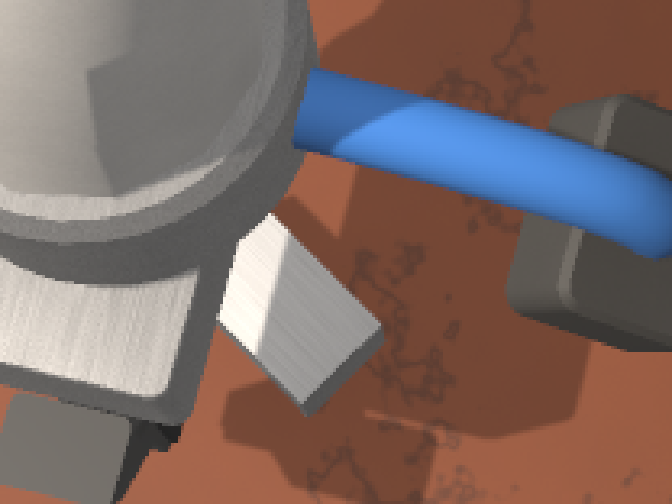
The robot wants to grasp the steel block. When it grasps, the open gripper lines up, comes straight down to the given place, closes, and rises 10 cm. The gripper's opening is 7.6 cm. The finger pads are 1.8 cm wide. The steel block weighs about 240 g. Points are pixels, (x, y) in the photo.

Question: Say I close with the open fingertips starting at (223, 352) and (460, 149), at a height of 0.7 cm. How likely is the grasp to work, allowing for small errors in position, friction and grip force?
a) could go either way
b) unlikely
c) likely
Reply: c
